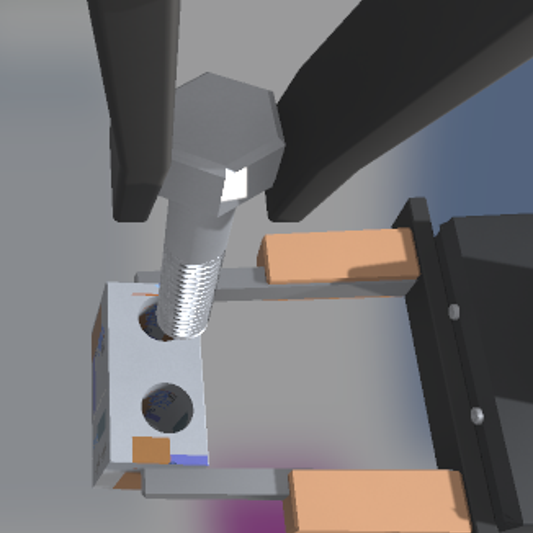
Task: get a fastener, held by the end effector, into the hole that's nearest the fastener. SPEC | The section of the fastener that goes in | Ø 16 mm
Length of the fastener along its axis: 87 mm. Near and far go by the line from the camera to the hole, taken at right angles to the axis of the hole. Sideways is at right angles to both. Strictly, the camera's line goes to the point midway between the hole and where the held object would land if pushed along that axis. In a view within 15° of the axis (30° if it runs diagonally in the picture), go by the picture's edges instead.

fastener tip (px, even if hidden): (182, 317)
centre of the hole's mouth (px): (162, 318)
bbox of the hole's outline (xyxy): [138, 295, 187, 341]
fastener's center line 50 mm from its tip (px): (198, 222)
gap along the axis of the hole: 27.5 mm
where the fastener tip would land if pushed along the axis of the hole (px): (164, 348)
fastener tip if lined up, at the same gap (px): (179, 284)

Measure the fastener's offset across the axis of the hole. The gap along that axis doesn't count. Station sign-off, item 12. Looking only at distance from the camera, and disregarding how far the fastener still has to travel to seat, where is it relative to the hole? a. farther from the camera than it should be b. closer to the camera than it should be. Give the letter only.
b

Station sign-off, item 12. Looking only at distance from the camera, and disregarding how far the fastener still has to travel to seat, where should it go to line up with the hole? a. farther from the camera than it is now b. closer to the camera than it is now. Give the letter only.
a

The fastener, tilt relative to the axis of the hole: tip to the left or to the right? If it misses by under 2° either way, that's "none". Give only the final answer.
right

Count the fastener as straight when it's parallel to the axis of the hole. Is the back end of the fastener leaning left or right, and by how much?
Left, 9.1°

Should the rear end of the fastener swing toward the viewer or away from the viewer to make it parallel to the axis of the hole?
toward
